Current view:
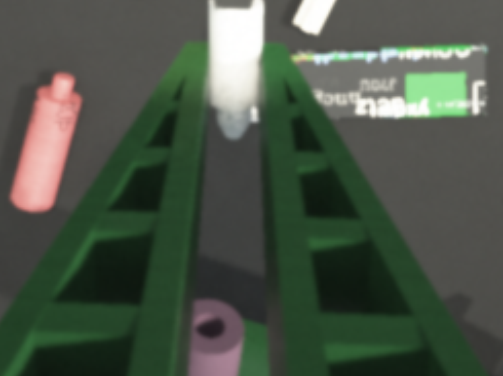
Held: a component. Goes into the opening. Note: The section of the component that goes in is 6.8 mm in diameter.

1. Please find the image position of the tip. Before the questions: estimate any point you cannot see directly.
[233, 134]
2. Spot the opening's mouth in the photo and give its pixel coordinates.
[209, 325]
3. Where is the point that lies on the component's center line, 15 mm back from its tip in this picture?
[234, 66]
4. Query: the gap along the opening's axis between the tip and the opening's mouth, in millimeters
50.2
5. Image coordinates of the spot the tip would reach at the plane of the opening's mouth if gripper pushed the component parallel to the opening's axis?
[208, 330]
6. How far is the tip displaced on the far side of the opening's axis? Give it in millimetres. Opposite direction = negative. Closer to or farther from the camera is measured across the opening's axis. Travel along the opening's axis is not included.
-1.3
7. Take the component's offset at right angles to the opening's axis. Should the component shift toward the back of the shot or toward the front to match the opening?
Toward the back
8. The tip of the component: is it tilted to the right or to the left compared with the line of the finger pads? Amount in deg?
0°
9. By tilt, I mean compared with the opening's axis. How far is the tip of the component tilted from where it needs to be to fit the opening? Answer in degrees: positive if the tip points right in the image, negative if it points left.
+5°
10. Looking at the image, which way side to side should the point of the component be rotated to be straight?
Left
